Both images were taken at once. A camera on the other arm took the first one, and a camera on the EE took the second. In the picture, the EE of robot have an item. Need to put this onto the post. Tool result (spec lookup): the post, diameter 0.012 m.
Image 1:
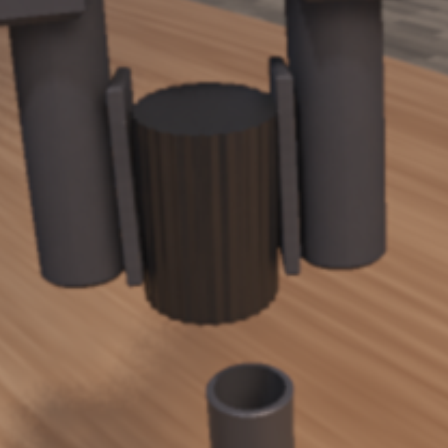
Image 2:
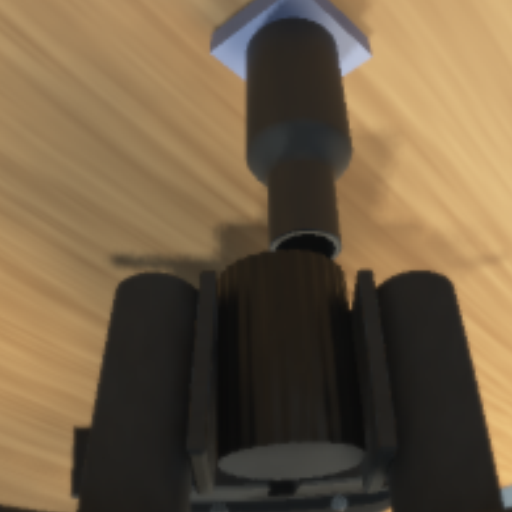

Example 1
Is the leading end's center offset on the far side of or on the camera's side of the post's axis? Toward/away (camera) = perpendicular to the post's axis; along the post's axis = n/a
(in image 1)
far side
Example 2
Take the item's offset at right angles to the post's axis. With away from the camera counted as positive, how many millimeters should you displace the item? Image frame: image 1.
-8.2 mm
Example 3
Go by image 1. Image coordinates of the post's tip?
(249, 387)
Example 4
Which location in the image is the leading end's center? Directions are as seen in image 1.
(211, 288)
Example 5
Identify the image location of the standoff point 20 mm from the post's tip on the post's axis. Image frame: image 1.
(244, 260)
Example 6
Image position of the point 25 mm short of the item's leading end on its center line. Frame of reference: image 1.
(205, 117)
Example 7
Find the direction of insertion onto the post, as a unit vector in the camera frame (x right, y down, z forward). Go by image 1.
[0.05, 0.86, 0.51]
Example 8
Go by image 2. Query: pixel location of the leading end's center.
(281, 284)
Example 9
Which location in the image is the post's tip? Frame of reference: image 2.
(305, 251)
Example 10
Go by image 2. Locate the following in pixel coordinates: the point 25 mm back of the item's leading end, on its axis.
(292, 451)
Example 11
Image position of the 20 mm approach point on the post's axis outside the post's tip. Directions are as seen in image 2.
(312, 362)
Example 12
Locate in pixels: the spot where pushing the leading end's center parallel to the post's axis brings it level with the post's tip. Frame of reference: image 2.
(279, 222)
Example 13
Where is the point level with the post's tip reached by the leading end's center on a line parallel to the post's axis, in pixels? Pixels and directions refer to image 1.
(215, 354)
